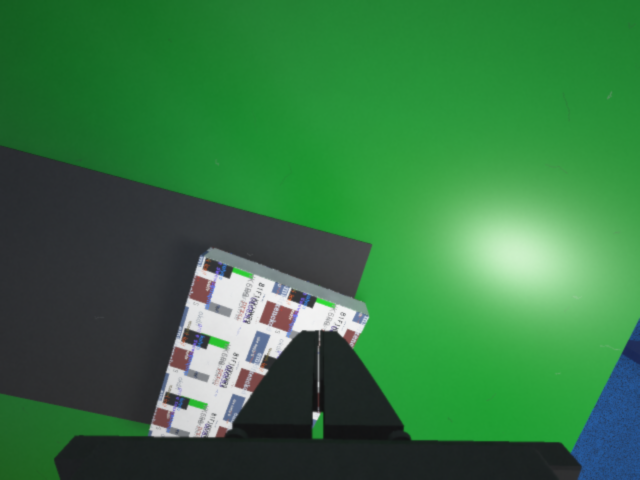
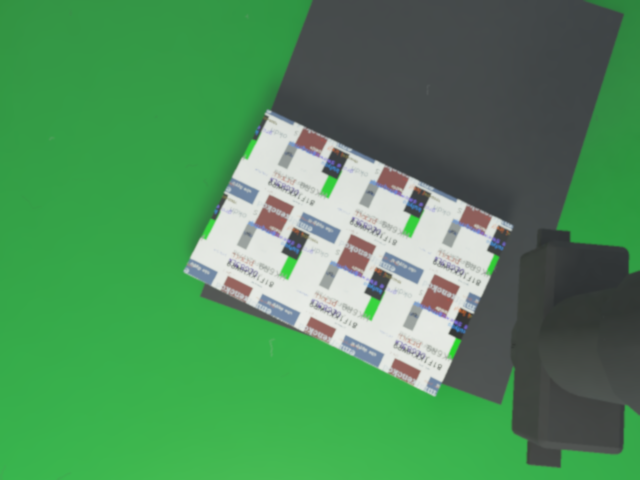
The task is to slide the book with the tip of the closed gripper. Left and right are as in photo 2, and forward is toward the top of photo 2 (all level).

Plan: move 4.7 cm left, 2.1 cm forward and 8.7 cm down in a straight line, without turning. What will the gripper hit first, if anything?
The book
